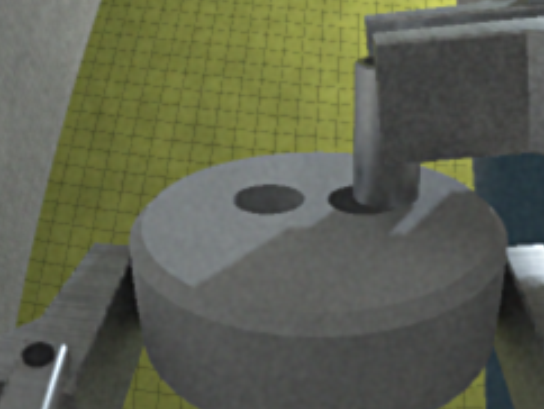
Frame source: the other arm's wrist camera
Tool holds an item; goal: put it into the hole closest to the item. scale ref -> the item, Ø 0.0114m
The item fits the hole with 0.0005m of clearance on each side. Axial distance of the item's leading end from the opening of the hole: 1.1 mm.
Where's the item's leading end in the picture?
(385, 194)
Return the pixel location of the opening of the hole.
(363, 199)
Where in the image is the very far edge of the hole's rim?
(364, 185)
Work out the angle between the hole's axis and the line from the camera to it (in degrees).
65.4°
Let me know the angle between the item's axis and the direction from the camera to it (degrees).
65.9°
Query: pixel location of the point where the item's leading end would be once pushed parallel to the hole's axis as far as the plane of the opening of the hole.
(385, 199)
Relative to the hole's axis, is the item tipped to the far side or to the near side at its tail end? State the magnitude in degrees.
0.0°
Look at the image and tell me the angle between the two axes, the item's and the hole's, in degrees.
0.0°
